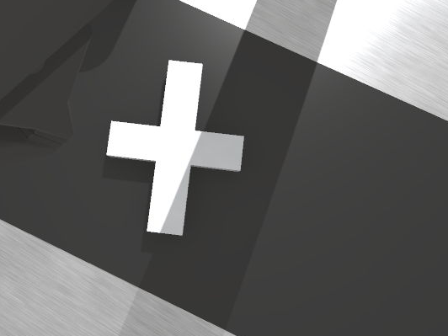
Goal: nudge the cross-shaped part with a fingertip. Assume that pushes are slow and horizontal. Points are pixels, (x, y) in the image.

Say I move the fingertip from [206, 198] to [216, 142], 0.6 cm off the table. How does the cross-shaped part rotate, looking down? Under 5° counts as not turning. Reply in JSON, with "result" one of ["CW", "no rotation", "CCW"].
{"result": "CCW"}
